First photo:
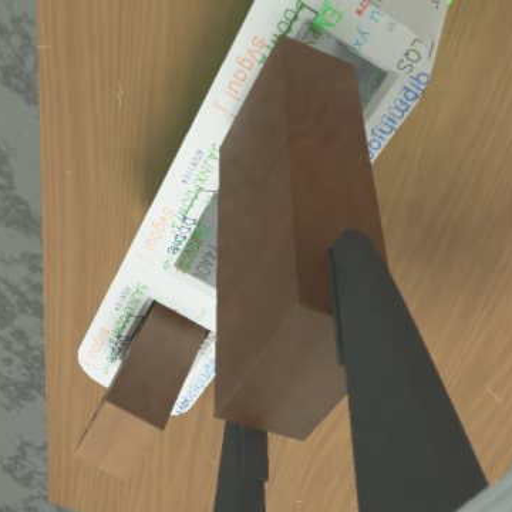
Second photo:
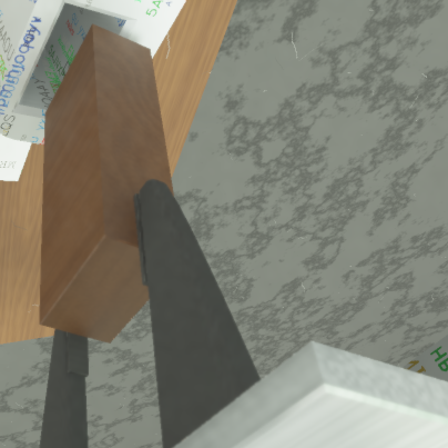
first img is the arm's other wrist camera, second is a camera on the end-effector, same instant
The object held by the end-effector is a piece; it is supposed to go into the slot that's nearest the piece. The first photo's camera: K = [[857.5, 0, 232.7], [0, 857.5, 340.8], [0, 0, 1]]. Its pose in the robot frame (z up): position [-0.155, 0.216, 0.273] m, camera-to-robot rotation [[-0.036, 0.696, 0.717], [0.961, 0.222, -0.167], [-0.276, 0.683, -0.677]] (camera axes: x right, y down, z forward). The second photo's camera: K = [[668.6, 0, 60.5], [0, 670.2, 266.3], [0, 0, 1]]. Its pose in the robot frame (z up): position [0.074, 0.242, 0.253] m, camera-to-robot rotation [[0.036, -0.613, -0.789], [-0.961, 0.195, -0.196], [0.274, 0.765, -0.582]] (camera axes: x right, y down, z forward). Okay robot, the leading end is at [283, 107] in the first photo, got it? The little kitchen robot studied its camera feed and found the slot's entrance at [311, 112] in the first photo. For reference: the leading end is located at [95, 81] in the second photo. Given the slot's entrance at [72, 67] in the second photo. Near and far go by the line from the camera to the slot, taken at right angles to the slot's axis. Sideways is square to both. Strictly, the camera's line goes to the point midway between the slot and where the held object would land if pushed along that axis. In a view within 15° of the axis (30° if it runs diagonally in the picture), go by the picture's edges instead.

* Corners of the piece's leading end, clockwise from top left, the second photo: [92, 22], [150, 48], [98, 132], [44, 112]
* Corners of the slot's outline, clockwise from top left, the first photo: [308, 29], [387, 77], [313, 184], [243, 143]
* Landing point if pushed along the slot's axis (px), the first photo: [288, 97]
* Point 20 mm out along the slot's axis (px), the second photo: [92, 109]
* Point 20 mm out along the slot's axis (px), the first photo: [292, 157]
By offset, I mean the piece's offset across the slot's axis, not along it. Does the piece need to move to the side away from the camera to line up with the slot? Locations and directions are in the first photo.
Yes
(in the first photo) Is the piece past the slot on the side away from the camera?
No
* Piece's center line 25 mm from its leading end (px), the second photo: [98, 134]
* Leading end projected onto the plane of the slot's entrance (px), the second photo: [90, 72]
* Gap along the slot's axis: 4.6 mm
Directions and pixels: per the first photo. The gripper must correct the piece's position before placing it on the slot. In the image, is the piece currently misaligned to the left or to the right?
To the left
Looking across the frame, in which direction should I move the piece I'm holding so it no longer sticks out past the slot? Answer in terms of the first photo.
To the right.
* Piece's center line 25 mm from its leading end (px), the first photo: [288, 174]
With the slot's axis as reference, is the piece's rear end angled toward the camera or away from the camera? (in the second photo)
Toward
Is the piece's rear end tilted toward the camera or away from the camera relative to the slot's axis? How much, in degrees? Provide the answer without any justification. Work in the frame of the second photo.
10° toward
